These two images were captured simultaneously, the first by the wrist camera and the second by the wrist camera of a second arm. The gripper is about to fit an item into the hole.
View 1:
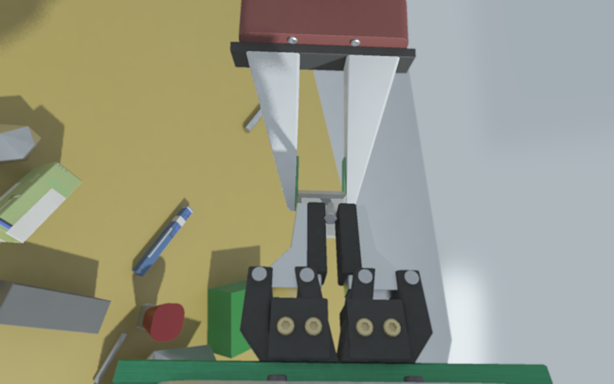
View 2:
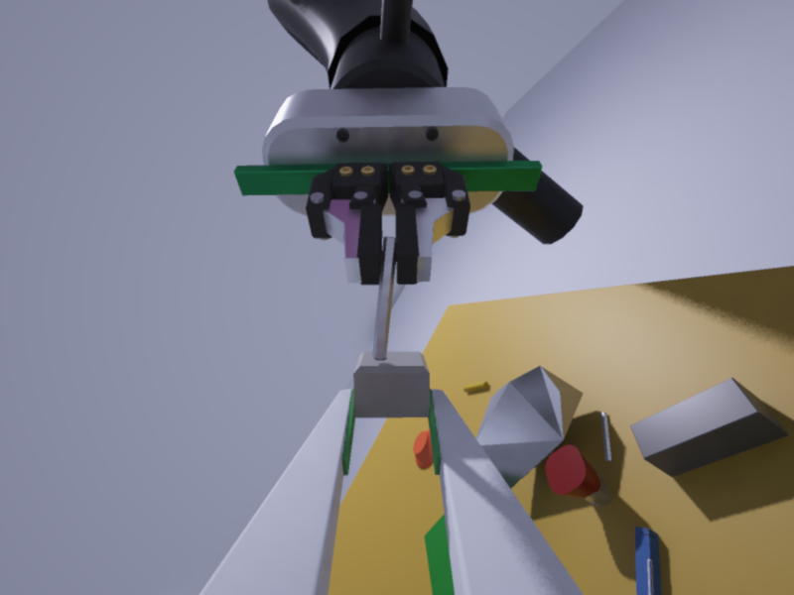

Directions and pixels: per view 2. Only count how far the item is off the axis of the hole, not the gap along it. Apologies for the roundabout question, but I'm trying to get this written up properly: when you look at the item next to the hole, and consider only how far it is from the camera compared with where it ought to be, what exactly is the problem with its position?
It's too close to the camera

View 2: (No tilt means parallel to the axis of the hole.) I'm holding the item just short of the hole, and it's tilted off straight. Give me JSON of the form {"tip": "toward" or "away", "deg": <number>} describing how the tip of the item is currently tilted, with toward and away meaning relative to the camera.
{"tip": "away", "deg": 3.2}

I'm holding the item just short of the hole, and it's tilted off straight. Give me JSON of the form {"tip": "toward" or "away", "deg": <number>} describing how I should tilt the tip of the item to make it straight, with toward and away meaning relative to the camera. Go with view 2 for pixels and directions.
{"tip": "toward", "deg": 3.2}

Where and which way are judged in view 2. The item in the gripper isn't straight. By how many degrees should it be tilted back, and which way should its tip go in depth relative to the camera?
3.2°, tip toward the camera

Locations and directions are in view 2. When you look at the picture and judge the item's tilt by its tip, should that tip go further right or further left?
The tip should go further right.
